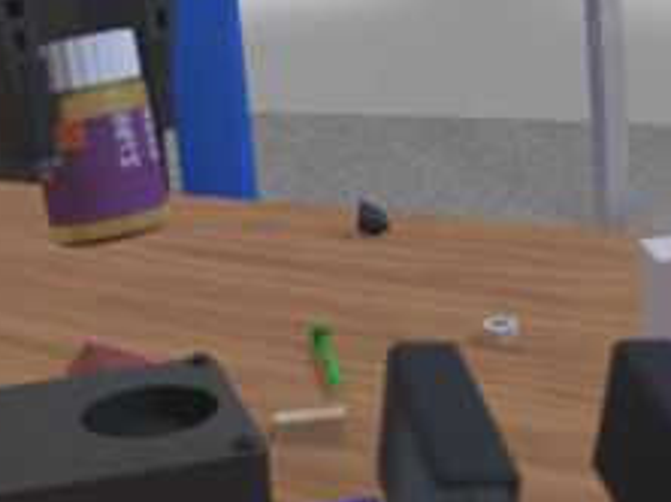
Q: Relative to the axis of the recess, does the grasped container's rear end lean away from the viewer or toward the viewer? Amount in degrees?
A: away, 5 degrees

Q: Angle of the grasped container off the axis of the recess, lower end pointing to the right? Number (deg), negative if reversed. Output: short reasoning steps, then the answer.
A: Lower end at (113, 234)
50 mm back along its center line: (76, 48)
If it were straight, that would be at (89, 46)
The difference has a component of 14.2 px to the left
At about 3.86 px/mm, that's 14.2 / 3.86 = 3.7 mm
Its rear end leans asin(3.7 / 50) = 4° that way, so its lower end points to the right
=> +4
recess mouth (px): (149, 410)
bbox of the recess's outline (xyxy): [80, 384, 219, 439]
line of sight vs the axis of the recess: 68 degrees
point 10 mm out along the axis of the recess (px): (145, 377)
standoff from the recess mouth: 52.9 mm
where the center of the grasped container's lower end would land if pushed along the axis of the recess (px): (136, 419)
